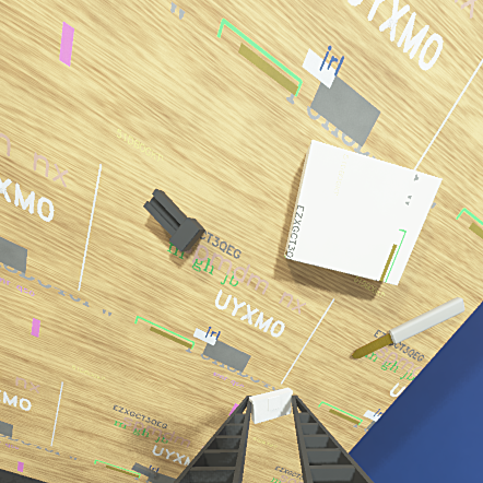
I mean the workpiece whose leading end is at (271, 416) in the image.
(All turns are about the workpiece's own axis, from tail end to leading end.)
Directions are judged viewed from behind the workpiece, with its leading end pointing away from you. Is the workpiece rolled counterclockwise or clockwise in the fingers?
counterclockwise
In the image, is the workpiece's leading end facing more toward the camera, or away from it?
away
